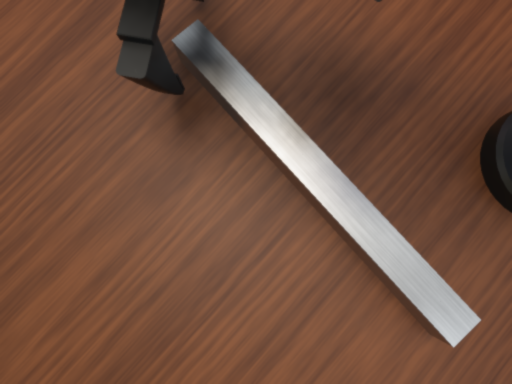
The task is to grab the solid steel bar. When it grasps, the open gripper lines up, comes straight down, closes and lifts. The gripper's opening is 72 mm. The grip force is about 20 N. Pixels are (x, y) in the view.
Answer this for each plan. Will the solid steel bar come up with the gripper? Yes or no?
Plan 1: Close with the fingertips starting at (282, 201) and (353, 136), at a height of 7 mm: Yes
